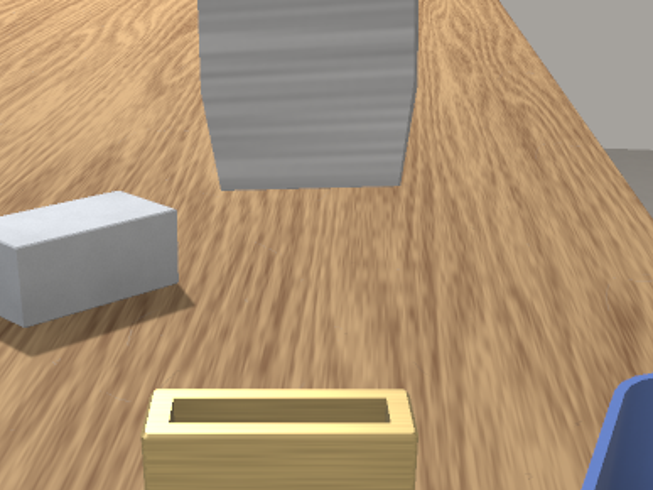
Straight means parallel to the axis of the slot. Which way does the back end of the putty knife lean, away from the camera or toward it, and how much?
Away from the camera, 16 degrees.

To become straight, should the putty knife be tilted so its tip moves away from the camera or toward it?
It should be tilted so its tip moves away from the camera.

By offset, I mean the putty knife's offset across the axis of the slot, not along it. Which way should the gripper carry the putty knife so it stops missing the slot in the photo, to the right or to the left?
It should carry it to the left.

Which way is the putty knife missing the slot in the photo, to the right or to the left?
It's missing it to the right.

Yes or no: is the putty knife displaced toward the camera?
Yes
